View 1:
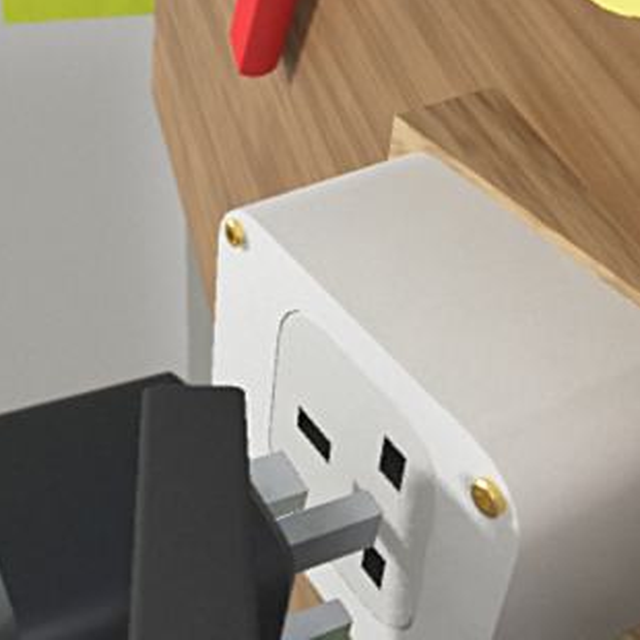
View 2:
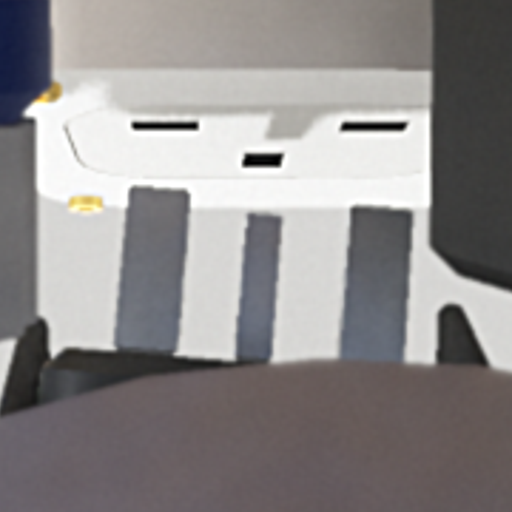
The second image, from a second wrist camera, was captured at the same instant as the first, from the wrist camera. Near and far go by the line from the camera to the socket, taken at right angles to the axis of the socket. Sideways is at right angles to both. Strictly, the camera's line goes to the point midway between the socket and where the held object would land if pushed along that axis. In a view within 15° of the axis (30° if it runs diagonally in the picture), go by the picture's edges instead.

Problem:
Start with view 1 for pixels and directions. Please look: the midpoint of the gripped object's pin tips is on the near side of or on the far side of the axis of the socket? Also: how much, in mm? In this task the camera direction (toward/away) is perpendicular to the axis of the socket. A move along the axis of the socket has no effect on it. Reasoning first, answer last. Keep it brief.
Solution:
View 1: tip at [321, 517], socket at [342, 468]
View 2: tip at [266, 206], socket at [265, 146]
Let g be the gap along the axis, d the offset away from view 1's camera, and s the offset downward in view 1
s ≈ 4.8 mm
In view 1 it looks 5.6 mm out along the axis: 0.89 g + 0.45 d - 0.01 s = 5.6
In view 2 it looks 0.0 mm across the axis (right is positive): 0.83 d + 0.56 s = 0.0
Solving: g = 8.0 mm, d = -3.2 mm
Answer: 3.2 mm to the near side
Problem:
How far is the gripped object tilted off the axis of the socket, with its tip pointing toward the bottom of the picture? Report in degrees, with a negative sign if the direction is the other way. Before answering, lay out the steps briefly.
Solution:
Tip at [321, 517]
30 mm back along its center line: [125, 584]
If it were straight, that would be at [132, 610]
The difference has a component of 26.3 px toward the top of the picture
At about 8.24 px/mm, that's 26.3 / 8.24 = 3.2 mm
Its rear end leans asin(3.2 / 30) = 6° that way, so its tip points toward the bottom of the picture
Answer: 6
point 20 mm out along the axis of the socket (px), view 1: [227, 522]
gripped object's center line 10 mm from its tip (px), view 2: [259, 301]
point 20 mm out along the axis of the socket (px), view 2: [267, 326]
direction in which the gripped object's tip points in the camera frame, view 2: [0.08, -0.98, 0.17]
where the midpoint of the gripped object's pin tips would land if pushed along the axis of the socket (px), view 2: [265, 134]
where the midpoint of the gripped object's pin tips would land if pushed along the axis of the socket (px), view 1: [366, 495]
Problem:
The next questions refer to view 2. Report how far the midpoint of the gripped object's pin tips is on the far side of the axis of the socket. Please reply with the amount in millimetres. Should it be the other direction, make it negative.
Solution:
-5.7
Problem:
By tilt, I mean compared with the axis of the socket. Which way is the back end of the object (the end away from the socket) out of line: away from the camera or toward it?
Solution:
Away from the camera
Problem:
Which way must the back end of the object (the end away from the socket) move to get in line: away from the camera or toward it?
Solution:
Toward it
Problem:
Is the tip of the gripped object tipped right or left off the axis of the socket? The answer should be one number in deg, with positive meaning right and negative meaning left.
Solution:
5
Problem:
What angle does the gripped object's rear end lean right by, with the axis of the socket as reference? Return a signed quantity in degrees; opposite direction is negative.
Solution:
-5
